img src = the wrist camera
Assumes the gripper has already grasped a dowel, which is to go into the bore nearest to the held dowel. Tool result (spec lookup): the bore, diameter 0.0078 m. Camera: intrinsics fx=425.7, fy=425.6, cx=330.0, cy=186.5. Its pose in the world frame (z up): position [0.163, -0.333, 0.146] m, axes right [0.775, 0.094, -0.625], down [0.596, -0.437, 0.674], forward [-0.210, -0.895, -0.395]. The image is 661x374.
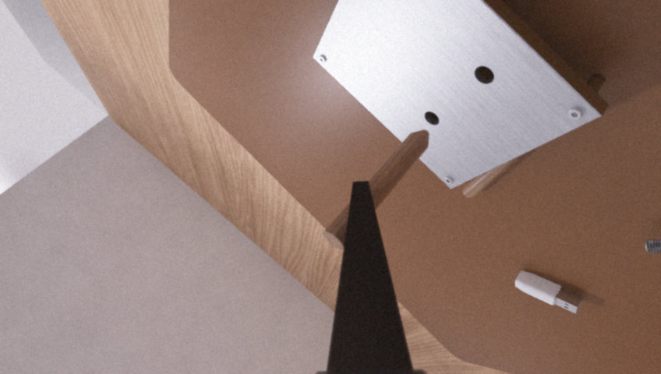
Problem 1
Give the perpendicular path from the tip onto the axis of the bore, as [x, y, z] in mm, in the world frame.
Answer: [2.2, -1.9, 0.0]

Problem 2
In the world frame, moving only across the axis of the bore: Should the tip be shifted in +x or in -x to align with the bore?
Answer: +x

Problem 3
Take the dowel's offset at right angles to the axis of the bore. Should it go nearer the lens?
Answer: No

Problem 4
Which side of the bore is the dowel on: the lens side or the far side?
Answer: the lens side

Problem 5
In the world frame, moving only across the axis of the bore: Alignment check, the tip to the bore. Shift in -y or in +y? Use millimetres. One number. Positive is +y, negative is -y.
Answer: -1.9

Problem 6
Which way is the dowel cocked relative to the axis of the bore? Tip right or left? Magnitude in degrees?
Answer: 0 deg

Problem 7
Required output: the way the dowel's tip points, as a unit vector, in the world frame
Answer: [0.00, 0.00, -1.00]

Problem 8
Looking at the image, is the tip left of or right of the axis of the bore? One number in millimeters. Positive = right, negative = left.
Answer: -2.4
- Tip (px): (425, 132)
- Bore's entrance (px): (484, 75)
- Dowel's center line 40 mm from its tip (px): (353, 216)
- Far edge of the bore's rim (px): (478, 81)
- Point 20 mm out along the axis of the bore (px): (456, 107)
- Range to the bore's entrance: 17.4 cm
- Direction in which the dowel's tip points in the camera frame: [0.62, -0.67, 0.39]
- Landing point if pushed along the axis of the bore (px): (481, 68)
